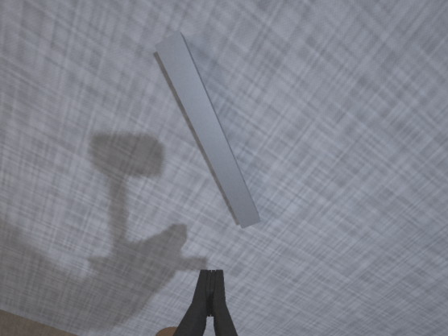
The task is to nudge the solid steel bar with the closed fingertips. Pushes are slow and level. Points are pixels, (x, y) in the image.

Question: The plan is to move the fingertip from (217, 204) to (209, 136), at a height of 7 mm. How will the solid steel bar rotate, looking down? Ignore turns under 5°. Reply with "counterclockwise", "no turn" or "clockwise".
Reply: no turn
